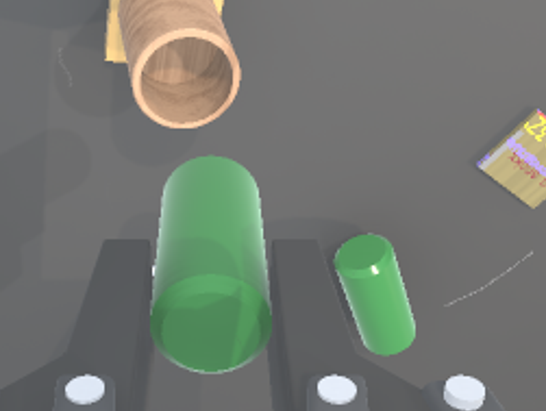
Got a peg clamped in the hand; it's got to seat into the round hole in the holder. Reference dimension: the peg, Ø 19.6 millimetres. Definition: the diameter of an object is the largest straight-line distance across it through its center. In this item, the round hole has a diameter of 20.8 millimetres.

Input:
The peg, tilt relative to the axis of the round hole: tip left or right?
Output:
Right
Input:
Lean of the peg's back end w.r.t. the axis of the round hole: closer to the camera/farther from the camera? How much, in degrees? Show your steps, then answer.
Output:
If it were straight, the peg would be seen about 38° from end-on
It's seen about 27° from end-on
Its back end leans 38 - 27 = 11° closer to the camera, so its tip points farther from the camera
=> 11° closer
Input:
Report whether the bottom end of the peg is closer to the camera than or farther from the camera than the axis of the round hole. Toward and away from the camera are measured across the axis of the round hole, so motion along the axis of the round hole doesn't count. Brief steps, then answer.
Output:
Tip at [210, 196], round hole at [186, 82]
Gap along the axis ≈ 28.3 mm
Pushed straight in, it lands at [189, 122]
Its miss has a component of 39.6 px farther from the camera
Scale that way ≈ 3.93 px/mm
Offset = 39.6 / 3.93 = 10.1 mm
=> Farther
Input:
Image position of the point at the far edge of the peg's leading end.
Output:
[219, 228]
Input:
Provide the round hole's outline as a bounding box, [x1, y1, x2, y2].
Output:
[139, 37, 233, 123]
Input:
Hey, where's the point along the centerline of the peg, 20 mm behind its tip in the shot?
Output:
[210, 246]
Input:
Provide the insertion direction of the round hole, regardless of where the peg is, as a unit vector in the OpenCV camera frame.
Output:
[-0.17, -0.70, 0.70]
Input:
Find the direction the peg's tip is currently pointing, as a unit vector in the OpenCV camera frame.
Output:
[0.00, -0.58, 0.81]
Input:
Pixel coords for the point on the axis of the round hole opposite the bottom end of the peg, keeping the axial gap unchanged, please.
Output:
[208, 153]
